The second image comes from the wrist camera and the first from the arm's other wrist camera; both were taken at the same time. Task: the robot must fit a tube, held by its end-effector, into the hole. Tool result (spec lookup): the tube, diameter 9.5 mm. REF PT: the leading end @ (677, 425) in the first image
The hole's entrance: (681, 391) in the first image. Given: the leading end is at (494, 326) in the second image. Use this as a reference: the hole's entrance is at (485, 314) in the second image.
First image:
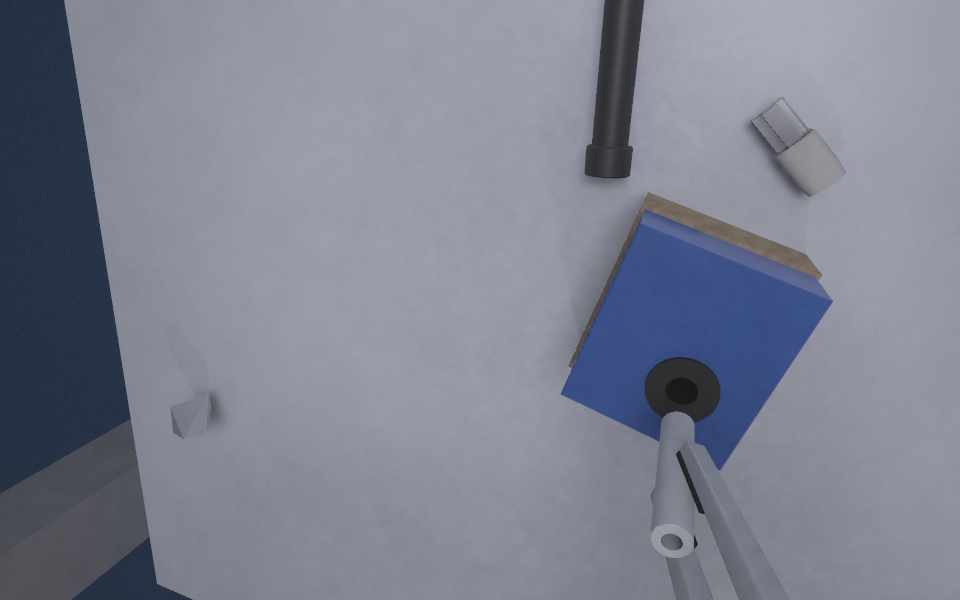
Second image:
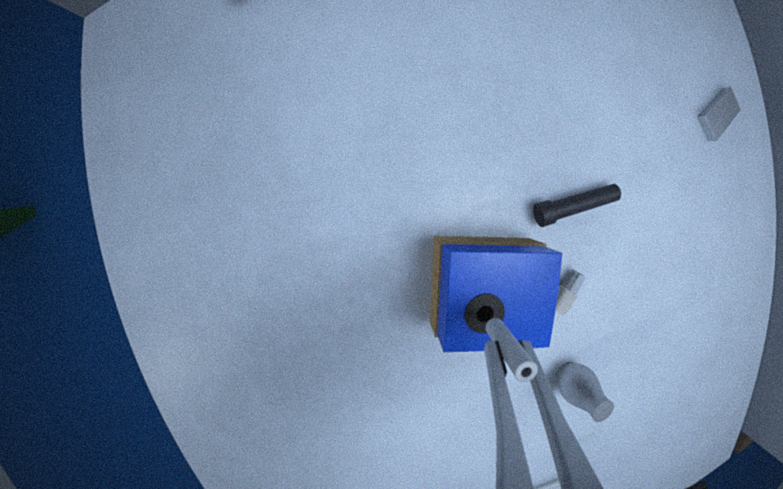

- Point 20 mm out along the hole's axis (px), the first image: (681, 422)
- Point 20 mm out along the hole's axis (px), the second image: (495, 327)
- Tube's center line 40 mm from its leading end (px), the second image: (519, 362)
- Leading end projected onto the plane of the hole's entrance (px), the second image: (483, 313)
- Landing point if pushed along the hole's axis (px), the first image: (678, 393)
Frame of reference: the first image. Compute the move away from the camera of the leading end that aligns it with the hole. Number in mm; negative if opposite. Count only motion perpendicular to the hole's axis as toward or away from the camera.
-1
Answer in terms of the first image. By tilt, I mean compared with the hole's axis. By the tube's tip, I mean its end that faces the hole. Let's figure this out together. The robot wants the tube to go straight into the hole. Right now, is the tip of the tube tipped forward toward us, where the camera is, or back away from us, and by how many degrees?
Forward toward us, 1.5 degrees.
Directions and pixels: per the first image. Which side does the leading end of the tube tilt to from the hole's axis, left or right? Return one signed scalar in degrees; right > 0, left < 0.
0.8
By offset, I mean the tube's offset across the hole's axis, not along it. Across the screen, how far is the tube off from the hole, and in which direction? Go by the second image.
1 mm to the left
